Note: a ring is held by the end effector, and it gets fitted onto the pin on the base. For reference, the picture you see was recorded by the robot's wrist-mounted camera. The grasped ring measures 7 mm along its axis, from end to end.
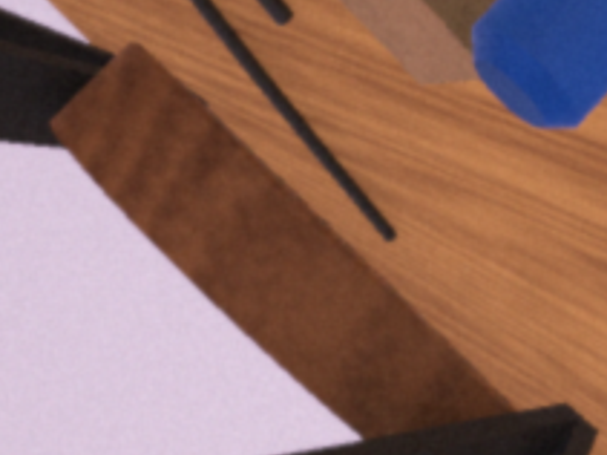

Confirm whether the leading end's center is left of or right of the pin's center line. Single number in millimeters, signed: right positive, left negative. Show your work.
Leading end at (337, 235), pin at (509, 94)
Gap along the axis ≈ 12.8 mm
Pushed straight on, it lands at (475, 87)
Its miss has a component of 29.6 px left
Scale that way ≈ 16.5 px/mm
Offset = 29.6 / 16.5 = 1.8 mm
So: -1.8

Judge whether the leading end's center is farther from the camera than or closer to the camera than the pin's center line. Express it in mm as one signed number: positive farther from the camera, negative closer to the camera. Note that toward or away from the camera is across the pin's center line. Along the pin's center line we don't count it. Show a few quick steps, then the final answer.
Leading end at (337, 235), pin at (509, 94)
Gap along the axis ≈ 12.8 mm
Pushed straight on, it lands at (475, 87)
Its miss has a component of 18.5 px farther from the camera
Scale that way ≈ 3.99 px/mm
Offset = 18.5 / 3.99 = 4.6 mm
So: 4.6

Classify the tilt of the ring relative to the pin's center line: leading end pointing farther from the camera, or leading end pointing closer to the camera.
closer

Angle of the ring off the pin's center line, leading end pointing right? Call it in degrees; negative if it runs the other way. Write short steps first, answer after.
Leading end at (337, 235)
10 mm back along its center line: (222, 351)
If it were straight, that would be at (225, 355)
The difference has a component of 4.9 px left
At about 16.69 px/mm, that's 4.9 / 16.69 = 0.3 mm
Its tail end leans asin(0.3 / 10) = 2° that way, so its leading end points right
So: 2

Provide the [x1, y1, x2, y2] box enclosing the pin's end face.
[473, 59, 544, 128]

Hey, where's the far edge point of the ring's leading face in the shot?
(341, 235)

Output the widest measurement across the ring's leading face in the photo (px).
546

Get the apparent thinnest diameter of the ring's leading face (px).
8

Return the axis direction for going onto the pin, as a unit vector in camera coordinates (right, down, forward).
[0.65, -0.74, 0.16]

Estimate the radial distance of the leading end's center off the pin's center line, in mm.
5.0
